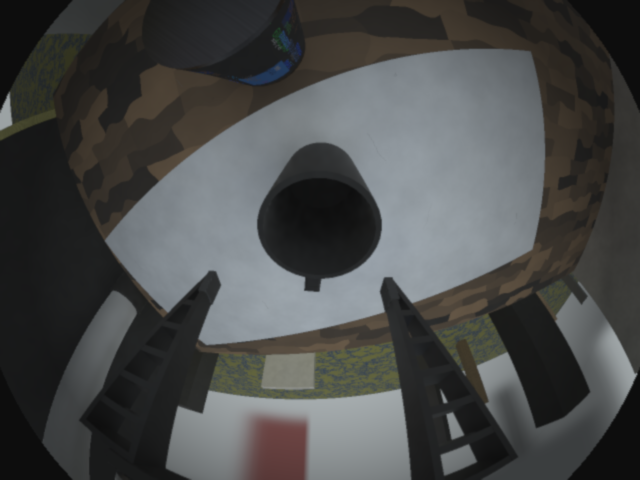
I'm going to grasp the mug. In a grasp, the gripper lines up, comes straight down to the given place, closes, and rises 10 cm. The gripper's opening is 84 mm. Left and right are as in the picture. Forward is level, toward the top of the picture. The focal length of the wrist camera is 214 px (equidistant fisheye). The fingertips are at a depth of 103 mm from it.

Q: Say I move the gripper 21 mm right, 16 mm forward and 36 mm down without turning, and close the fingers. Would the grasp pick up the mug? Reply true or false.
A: false

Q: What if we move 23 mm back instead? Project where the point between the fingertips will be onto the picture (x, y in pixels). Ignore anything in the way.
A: [300, 310]

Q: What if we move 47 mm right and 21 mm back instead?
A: [382, 308]

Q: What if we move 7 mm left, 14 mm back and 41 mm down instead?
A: [294, 255]

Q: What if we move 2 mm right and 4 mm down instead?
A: [301, 277]

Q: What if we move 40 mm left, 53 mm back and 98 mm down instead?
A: [271, 250]

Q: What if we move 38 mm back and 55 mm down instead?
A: [307, 268]

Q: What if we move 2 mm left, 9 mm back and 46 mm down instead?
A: [301, 244]
